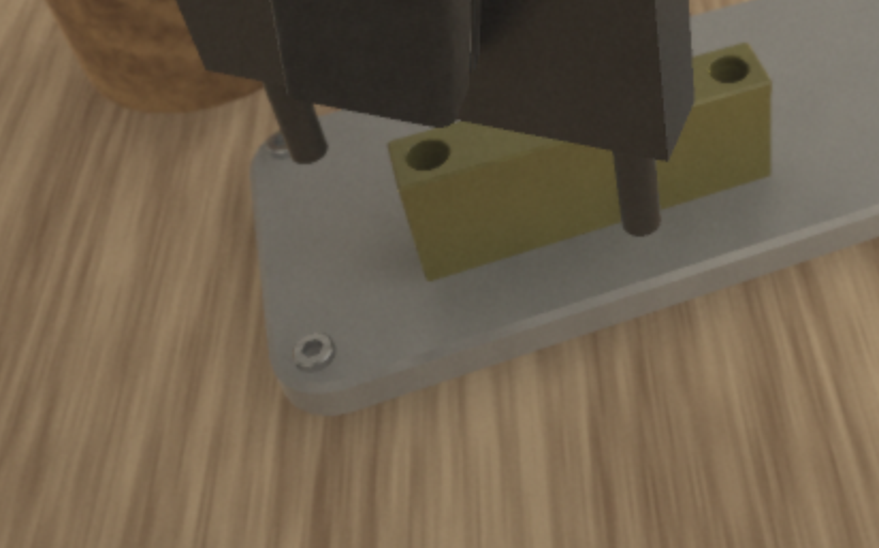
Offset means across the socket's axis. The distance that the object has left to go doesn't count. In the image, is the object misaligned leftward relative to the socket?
Yes
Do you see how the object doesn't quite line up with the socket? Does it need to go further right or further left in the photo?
It needs to go further right.
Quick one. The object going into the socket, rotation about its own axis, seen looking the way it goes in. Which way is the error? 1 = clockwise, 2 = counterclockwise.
1
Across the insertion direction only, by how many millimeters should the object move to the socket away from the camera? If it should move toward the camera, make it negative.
+17.1 mm
